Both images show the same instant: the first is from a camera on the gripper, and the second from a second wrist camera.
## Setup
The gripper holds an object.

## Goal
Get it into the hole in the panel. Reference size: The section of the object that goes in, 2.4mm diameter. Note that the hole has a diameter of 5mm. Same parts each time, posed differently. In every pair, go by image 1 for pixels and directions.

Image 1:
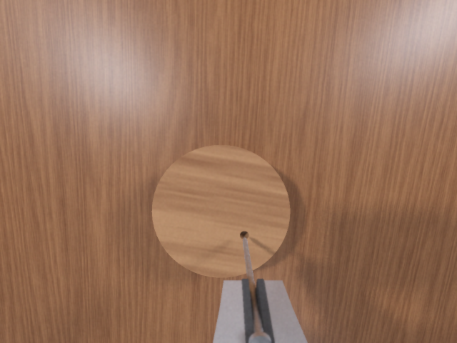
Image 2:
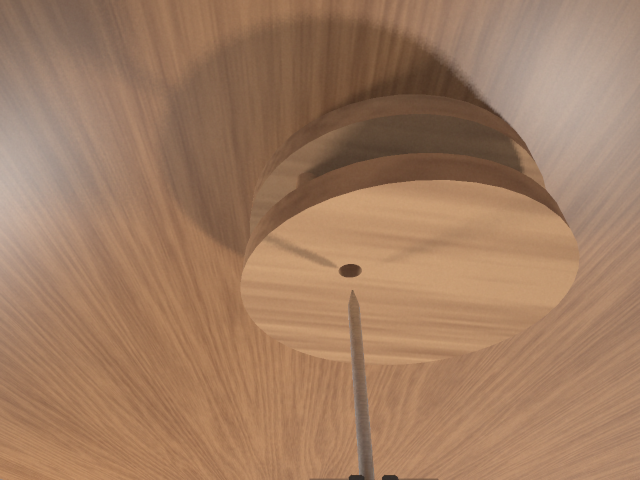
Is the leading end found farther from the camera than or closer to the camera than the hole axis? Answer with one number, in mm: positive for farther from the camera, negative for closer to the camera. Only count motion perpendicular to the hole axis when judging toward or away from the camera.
-1.1
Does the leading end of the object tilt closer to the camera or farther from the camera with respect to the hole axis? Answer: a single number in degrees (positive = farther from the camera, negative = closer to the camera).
2
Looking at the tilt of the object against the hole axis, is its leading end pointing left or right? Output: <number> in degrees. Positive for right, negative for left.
1
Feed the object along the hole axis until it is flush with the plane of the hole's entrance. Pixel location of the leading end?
(243, 233)

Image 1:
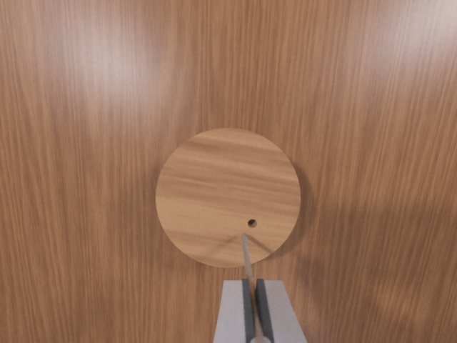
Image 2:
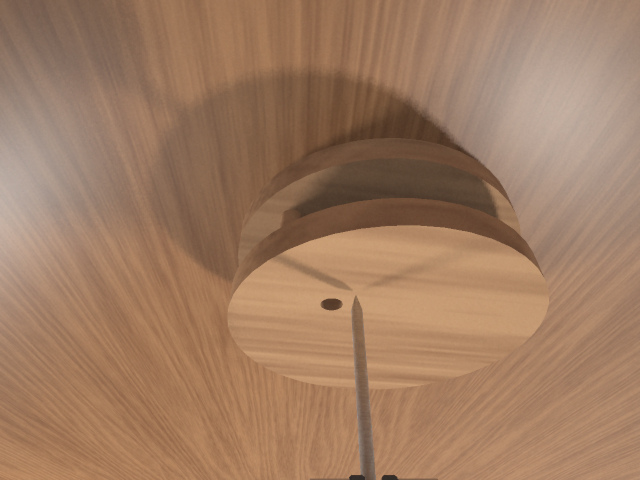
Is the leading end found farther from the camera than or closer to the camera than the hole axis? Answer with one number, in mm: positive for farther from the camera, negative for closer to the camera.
3.8
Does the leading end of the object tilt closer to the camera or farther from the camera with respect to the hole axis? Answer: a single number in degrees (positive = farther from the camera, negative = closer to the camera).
0
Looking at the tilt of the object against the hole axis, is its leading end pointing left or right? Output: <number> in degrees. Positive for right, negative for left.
0
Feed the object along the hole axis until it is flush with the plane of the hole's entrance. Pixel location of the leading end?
(242, 232)

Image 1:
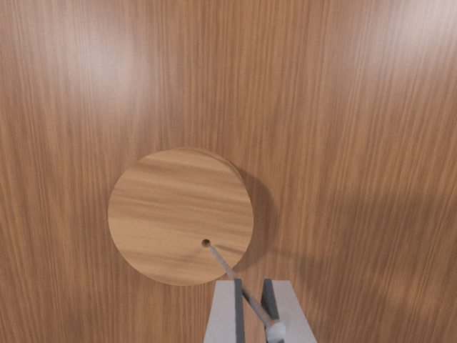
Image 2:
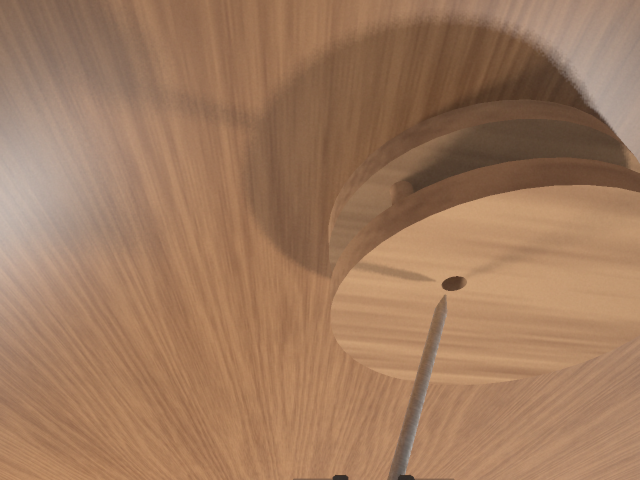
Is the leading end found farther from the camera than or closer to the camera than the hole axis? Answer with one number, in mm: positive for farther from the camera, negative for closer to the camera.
-0.8
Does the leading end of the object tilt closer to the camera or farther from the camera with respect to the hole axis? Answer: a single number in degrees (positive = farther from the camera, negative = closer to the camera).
14
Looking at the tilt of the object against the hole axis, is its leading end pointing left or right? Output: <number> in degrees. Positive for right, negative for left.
-20
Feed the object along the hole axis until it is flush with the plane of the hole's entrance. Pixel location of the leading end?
(210, 242)

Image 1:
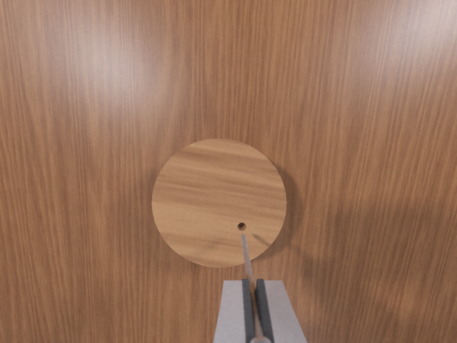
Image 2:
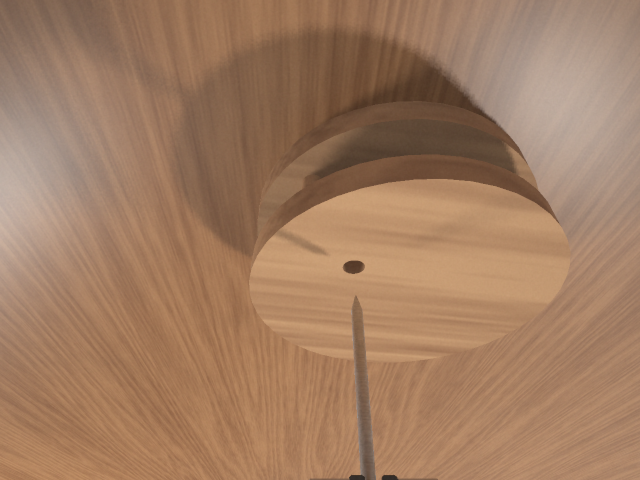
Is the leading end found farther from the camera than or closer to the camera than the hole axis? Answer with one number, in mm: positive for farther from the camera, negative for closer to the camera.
0.0
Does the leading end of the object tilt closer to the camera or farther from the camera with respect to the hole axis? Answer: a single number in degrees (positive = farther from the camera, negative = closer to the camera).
0
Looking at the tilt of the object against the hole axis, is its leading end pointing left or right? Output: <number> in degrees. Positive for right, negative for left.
0
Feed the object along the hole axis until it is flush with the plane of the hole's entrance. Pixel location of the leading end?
(241, 226)
